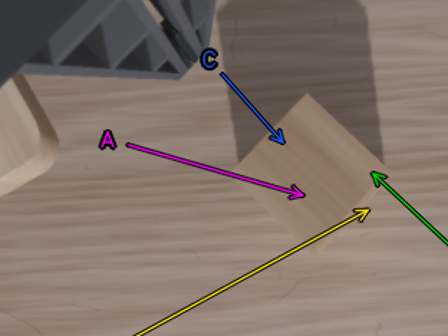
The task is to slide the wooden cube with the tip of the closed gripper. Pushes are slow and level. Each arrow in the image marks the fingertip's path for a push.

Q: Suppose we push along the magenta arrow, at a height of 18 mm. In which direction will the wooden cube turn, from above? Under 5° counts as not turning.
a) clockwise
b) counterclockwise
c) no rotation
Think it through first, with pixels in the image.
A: The push goes from (127, 144) to (302, 195).
In the image, it goes mostly right.
The center of mass is at (311, 178).
The push's line passes below the center of mass.
Pushing right, below the center of mass, turns it counterclockwise.
Answer: b
